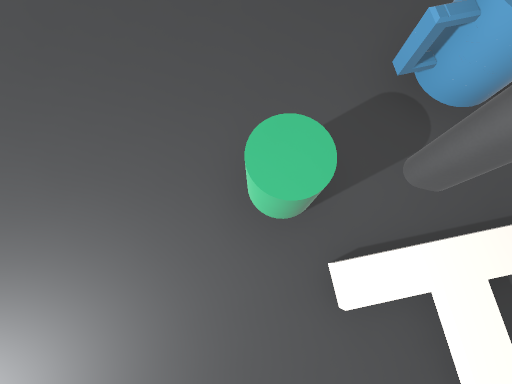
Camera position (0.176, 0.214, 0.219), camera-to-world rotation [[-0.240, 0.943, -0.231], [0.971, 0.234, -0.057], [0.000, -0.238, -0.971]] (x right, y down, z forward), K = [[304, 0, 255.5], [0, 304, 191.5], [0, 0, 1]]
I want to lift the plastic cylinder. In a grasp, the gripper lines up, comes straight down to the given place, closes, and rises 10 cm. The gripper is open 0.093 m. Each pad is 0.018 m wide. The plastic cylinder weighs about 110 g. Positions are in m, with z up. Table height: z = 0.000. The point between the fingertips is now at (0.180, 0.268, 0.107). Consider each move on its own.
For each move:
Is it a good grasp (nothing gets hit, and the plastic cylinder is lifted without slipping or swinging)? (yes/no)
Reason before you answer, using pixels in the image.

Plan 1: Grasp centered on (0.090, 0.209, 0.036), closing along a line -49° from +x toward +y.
Open fingertips: (215, 162) and (341, 103)
Their height above the table: 0.036 m
Way in: clear.
The fingers overlap it by 0.027 m from their tips.
They meet a corner or a slope.
That's too steep for friction to hold.
Answer: no

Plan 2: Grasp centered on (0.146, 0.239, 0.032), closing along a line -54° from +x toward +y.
Open fingertips: (237, 257) and (374, 200)
Their height above the table: 0.032 m
Way in: clear.
Between the pads: nothing. They close 0.004 m to the side of it.
Answer: no

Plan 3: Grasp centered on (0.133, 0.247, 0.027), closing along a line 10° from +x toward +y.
Open fingertips: (321, 288) and (323, 144)
Their height above the table: 0.027 m
Way in: clear.
The fingers overlap it by 0.035 m from their tips.
They only catch its edge, so the first finger pushes it aside.
Answer: no
